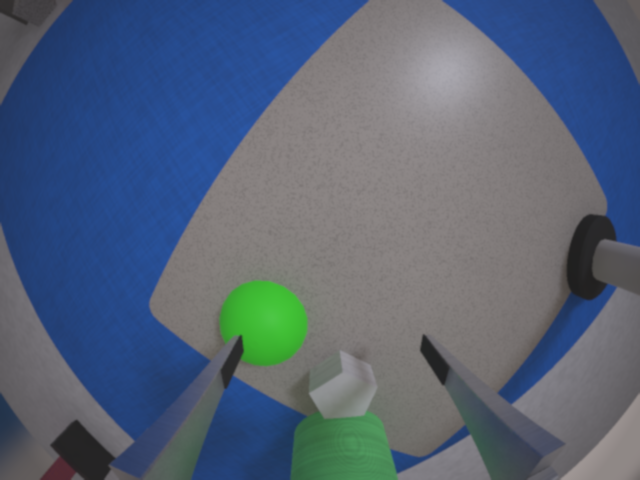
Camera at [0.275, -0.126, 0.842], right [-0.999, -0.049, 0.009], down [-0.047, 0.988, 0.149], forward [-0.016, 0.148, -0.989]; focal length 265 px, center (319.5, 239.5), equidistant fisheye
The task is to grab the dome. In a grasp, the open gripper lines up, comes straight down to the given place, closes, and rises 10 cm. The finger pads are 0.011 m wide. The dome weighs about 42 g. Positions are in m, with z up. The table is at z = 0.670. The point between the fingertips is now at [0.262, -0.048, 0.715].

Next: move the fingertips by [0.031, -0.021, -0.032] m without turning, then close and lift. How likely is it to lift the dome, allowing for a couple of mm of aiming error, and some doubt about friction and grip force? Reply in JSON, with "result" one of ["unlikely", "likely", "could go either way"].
{"result": "unlikely"}

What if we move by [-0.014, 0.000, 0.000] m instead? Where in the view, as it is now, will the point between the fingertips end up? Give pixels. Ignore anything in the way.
[359, 346]

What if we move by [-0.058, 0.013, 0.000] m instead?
[426, 362]

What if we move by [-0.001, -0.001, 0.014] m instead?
[338, 359]

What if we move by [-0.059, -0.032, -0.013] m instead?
[433, 286]
